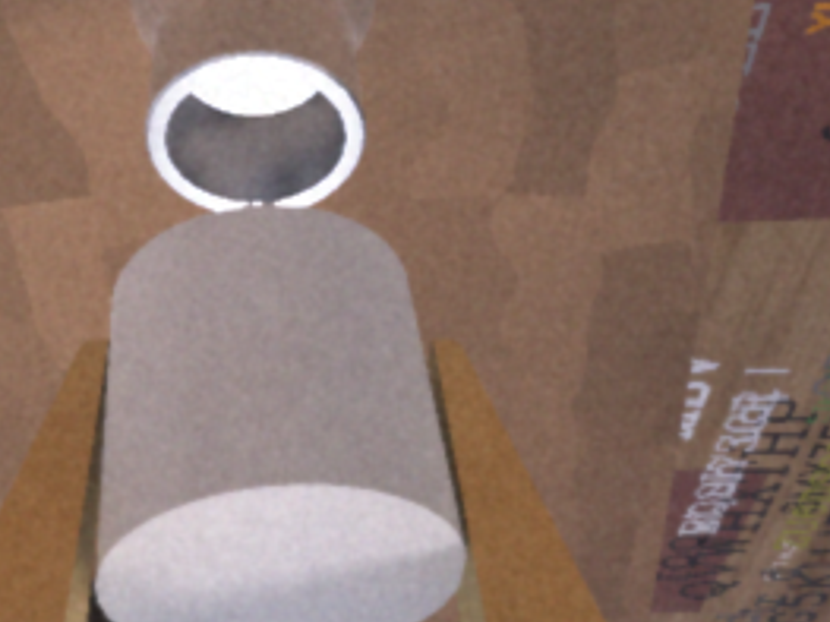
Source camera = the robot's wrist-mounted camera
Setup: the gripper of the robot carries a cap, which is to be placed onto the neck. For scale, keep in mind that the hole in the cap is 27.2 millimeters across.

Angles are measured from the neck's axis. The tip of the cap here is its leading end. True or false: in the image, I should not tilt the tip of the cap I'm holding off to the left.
True
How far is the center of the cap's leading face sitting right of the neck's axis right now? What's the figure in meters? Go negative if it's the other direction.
+0.0002
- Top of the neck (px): (255, 141)
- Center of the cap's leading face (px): (260, 304)
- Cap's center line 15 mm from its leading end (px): (271, 440)
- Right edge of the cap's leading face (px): (407, 295)
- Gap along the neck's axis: 0.0234 m
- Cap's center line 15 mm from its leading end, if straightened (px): (263, 440)
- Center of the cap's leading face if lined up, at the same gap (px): (258, 301)
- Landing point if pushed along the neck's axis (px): (257, 143)
